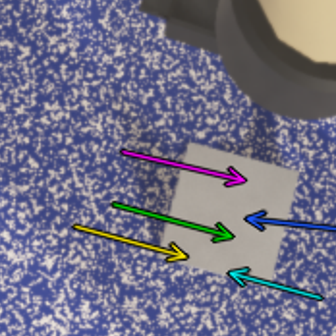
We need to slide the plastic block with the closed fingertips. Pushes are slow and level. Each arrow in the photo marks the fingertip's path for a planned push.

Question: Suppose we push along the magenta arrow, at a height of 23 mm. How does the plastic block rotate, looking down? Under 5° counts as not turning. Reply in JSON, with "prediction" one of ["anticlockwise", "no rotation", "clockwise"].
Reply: {"prediction": "clockwise"}
